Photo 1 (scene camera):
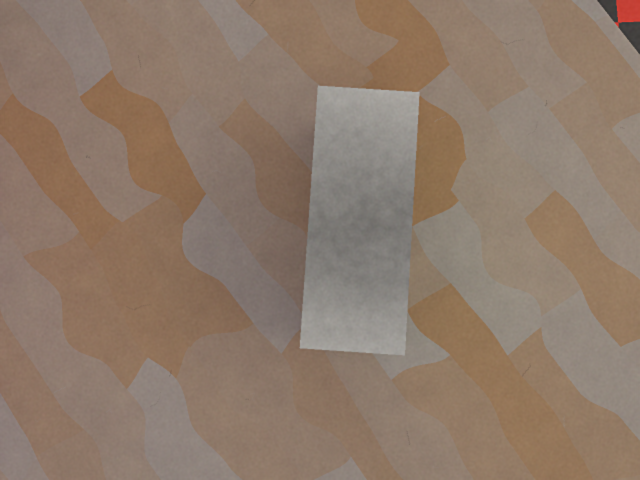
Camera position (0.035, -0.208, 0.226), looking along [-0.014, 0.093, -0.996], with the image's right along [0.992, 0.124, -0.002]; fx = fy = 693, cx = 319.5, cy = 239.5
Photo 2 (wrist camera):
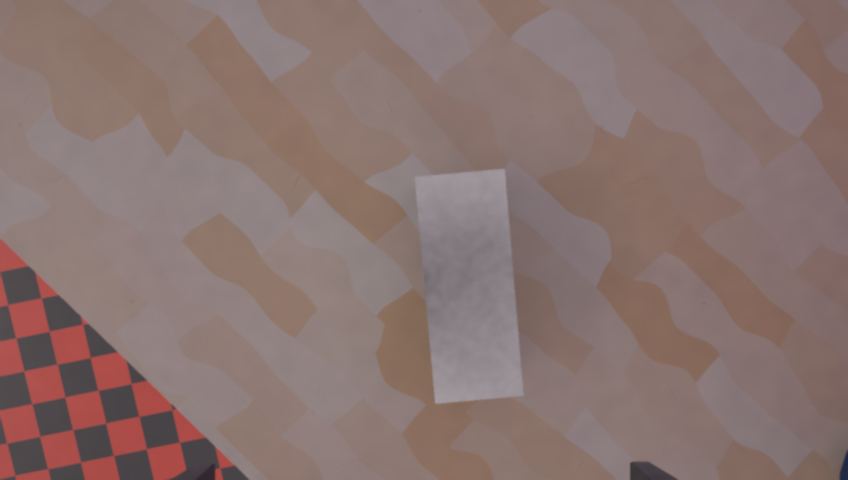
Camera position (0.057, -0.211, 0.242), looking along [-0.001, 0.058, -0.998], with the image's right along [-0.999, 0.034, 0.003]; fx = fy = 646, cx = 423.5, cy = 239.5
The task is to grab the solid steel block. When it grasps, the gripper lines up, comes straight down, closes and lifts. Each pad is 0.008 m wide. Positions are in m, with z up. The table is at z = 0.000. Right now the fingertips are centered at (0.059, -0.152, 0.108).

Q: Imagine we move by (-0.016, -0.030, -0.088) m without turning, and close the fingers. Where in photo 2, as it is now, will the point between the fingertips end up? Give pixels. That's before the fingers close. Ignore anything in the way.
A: (466, 284)

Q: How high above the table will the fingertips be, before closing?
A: 0.020 m

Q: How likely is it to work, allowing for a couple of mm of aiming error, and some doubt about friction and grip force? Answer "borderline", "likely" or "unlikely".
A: likely
